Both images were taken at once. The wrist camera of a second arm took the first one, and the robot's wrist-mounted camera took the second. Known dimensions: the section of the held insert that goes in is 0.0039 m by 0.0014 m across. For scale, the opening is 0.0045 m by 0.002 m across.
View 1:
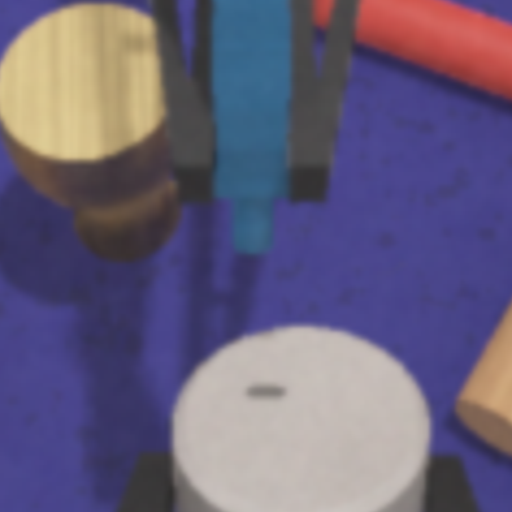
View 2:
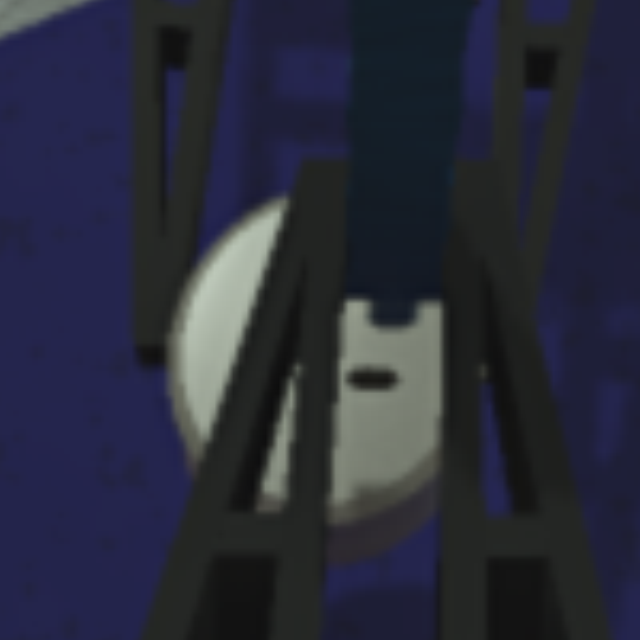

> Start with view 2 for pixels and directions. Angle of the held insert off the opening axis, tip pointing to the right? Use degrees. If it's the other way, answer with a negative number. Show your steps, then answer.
Tip at (392, 320)
30 mm back along its center line: (402, 147)
If it were straight, that would be at (400, 168)
The difference has a component of 1.2 px to the right
At about 15.52 px/mm, that's 1.2 / 15.52 = 0.1 mm
Its tail end leans asin(0.1 / 30) = 0° that way
Answer: 0
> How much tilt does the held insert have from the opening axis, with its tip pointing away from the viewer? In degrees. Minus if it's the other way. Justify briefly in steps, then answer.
Tip at (392, 320)
30 mm back along its center line: (402, 147)
If it were straight, that would be at (400, 168)
The difference has a component of 21.1 px away from the viewer
At about 15.42 px/mm, that's 21.1 / 15.42 = 1.4 mm
Its tail end leans asin(1.4 / 30) = 3° that way, so its tip points toward the viewer
Answer: -3
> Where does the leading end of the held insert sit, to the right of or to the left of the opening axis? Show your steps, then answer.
Tip at (392, 320), opening at (372, 379)
Gap along the axis ≈ 18.8 mm
Pushed straight in, it lands at (388, 394)
Its miss has a component of 16.3 px to the right
Scale that way ≈ 12.07 px/mm
Offset = 16.3 / 12.07 = 1.4 mm
Answer: right
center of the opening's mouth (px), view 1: (265, 391)
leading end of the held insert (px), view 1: (252, 248)
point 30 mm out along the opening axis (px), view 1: (266, 166)
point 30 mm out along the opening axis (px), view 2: (376, 252)
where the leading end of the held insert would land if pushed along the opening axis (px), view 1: (252, 383)
